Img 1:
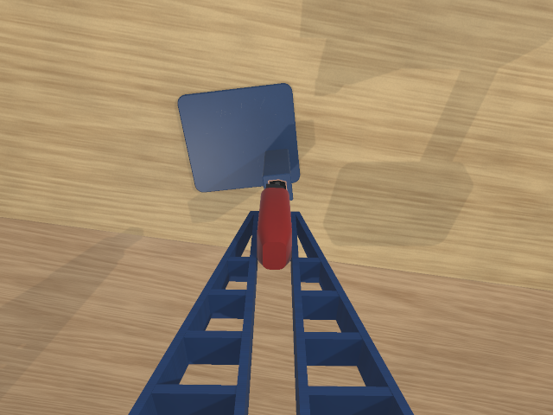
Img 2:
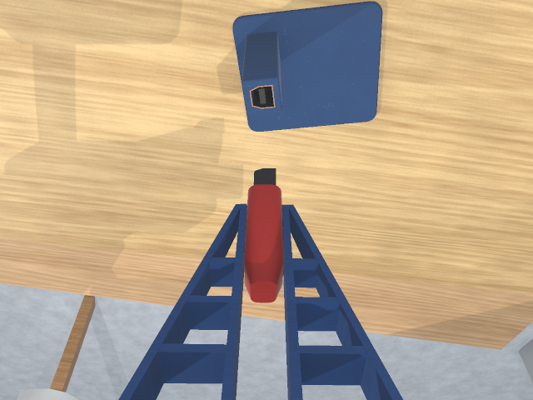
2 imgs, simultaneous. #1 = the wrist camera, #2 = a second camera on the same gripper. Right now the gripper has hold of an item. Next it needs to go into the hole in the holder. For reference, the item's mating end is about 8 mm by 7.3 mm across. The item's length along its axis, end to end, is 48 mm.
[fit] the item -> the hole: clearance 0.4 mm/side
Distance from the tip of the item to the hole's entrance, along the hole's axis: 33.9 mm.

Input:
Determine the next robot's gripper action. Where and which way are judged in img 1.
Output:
Twist the item 7° counterclockwise, as seen from its rear end. Shift the item 1 mm right and 12 mm to the far side. Then push it straight in.

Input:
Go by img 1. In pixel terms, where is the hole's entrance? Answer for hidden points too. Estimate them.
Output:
[278, 188]

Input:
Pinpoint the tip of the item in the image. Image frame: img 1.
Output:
[275, 193]

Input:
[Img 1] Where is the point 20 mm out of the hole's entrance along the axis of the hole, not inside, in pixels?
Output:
[278, 205]

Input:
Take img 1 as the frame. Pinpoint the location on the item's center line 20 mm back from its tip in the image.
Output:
[274, 214]

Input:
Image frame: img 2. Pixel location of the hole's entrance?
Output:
[262, 97]

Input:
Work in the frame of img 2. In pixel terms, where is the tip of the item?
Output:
[264, 177]

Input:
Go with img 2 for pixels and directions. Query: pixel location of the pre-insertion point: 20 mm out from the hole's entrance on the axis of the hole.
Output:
[261, 126]

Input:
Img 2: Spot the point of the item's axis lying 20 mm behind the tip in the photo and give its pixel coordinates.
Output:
[264, 217]

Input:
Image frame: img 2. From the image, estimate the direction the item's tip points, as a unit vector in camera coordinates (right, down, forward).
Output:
[0.01, -0.67, 0.74]

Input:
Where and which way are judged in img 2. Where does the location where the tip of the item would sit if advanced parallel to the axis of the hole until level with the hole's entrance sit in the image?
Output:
[265, 123]

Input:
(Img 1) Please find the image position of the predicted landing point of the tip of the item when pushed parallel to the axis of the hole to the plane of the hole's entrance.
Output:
[275, 166]

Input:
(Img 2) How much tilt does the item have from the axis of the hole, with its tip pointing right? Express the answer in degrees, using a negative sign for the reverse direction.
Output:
0
